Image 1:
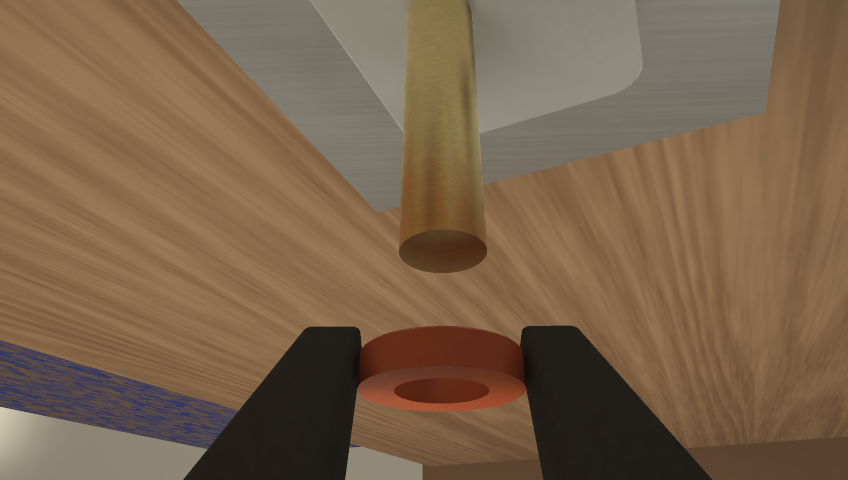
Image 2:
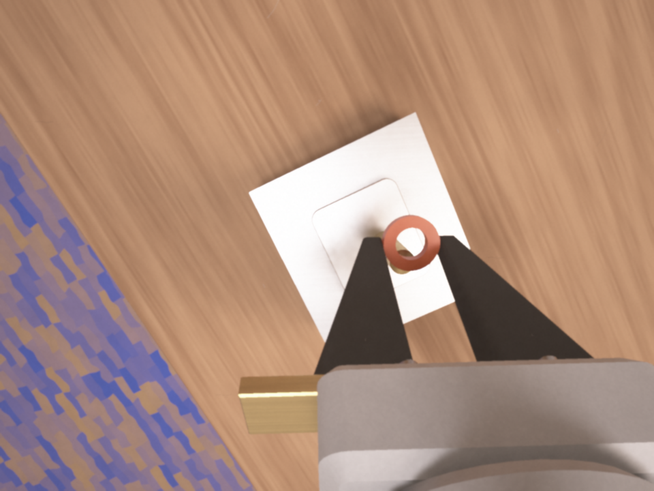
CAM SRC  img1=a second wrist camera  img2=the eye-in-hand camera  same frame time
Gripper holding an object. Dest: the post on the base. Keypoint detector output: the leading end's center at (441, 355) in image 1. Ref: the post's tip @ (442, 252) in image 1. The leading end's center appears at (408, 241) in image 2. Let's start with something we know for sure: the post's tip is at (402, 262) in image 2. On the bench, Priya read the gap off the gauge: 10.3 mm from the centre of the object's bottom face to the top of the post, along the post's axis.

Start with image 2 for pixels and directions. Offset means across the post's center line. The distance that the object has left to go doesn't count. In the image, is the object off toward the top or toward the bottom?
Top
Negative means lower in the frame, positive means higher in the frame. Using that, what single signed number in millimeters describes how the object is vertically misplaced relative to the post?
+11.5 mm
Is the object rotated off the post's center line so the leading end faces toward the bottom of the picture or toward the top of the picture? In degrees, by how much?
0°
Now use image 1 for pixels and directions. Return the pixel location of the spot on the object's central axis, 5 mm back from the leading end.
(441, 390)
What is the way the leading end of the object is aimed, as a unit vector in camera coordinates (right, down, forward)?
[0.00, -0.86, 0.51]
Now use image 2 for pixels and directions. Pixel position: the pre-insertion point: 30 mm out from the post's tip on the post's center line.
(420, 281)
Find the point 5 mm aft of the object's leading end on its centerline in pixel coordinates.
(411, 244)
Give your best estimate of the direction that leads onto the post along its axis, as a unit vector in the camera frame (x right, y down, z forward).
[-0.01, -0.21, 0.98]
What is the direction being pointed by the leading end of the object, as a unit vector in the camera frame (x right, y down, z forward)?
[-0.01, -0.21, 0.98]
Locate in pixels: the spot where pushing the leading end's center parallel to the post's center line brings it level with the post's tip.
(403, 237)
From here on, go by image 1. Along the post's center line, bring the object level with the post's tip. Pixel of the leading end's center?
(440, 290)
